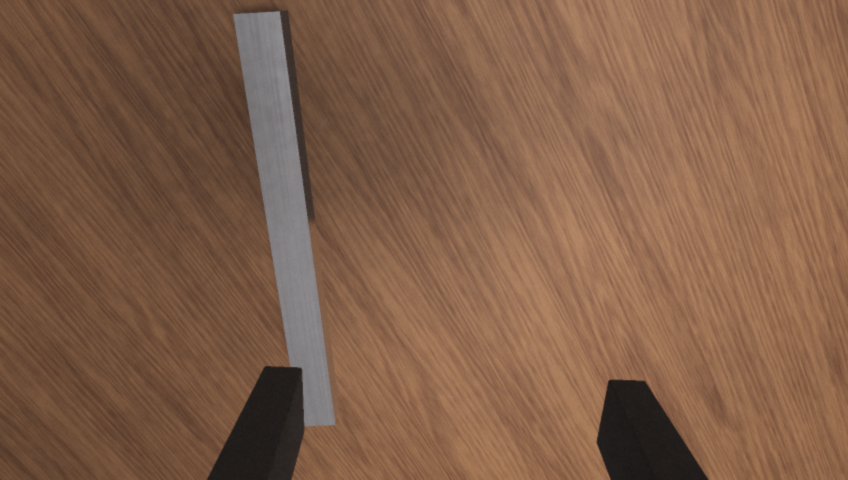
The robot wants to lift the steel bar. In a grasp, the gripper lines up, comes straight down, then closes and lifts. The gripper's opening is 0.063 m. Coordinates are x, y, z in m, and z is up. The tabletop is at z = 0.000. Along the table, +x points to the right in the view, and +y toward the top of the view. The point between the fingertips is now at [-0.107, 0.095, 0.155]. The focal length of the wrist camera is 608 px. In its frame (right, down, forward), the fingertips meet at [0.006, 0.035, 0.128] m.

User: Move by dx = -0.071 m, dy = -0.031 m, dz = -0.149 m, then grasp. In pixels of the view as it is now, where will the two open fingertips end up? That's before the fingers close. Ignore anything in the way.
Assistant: [213, 251] and [352, 257]

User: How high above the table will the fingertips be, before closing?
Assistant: 0.006 m

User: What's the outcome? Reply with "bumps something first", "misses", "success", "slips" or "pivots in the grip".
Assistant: success

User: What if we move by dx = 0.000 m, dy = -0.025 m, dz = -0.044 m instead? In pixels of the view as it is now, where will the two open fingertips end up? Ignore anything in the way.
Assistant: [337, 378] and [552, 386]

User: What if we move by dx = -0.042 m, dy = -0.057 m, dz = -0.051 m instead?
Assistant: [217, 446] and [411, 453]

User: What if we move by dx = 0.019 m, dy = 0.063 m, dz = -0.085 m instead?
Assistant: [401, 48] and [611, 58]

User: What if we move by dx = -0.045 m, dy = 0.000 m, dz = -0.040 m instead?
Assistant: [164, 307] and [397, 316]

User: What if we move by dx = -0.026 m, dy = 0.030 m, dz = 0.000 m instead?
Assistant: [157, 270] and [487, 283]

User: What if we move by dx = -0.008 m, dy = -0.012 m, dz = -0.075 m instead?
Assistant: [324, 288] and [514, 296]
